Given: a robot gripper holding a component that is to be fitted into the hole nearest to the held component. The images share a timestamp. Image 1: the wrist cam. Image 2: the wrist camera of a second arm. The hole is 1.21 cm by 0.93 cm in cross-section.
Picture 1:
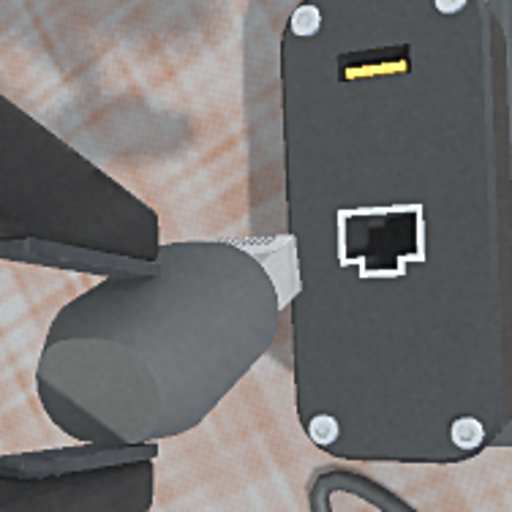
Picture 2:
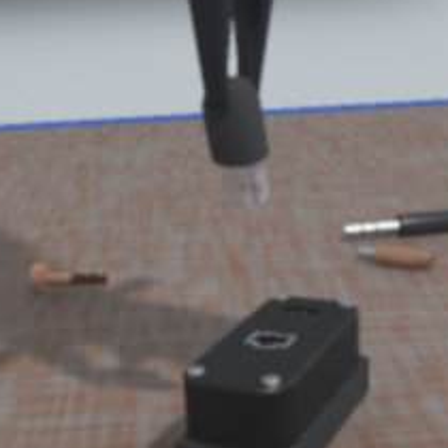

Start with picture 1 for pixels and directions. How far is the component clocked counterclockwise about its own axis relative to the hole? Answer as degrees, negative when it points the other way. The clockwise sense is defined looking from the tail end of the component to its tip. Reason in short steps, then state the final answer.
Across its tip, its midline runs from [248, 228] to [258, 297]
Matched to the hole, that would run from [247, 228] to [259, 297]
So it's rolled about 1° clockwise
Answer: -1
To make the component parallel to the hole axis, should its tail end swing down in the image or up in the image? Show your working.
Tip at [253, 263]
30 mm back along its center line: [141, 355]
If it were straight, that would be at [130, 263]
The difference has a component of 92.3 px down in the image
At about 10.66 px/mm, that's 92.3 / 10.66 = 8.7 mm
Its tail end leans asin(8.7 / 30) = 17° that way, so its tip points up in the image
Answer: Up
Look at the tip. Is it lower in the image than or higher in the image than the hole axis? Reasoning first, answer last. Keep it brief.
Tip at [253, 263], hole at [380, 235]
Gap along the axis ≈ 46.4 mm
Pushed straight in, it lands at [360, 263]
Its miss has a component of 28.7 px down in the image
Scale that way ≈ 6.08 px/mm
Offset = 28.7 / 6.08 = 4.7 mm
Answer: Lower
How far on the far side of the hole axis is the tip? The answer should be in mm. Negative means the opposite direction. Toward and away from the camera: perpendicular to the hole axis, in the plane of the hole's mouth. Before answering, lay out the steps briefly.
Picture 1: tip at [253, 263], hole at [380, 235]
Picture 2: tip at [248, 199], hole at [271, 339]
Let g be the gap along the axis, d the offset away from picture 1's camera, and s the offset downward in picture 1
s ≈ 4.7 mm
In picture 1 it looks 14.7 mm out along the axis: 0.26 g + 0.96 d - 0.06 s = 14.7
In picture 2 it looks 42.3 mm out along the axis: 0.93 g + 0.18 d - 0.32 s = 42.3
Solving: g = 46.5 mm, d = 3.0 mm
Answer: 3.0
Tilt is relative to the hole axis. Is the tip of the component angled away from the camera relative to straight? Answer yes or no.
yes
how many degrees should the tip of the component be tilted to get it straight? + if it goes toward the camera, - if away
+2°
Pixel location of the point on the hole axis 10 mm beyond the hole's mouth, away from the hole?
[363, 233]
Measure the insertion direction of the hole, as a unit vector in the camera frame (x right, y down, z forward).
[0.42, -0.05, 0.91]
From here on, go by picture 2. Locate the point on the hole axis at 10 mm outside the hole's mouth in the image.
[269, 309]
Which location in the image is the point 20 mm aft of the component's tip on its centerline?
[237, 141]
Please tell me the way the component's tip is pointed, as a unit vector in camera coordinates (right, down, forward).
[0.16, 0.84, 0.52]
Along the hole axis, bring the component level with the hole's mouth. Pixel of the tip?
[255, 343]
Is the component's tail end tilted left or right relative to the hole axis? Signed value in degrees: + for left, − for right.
7
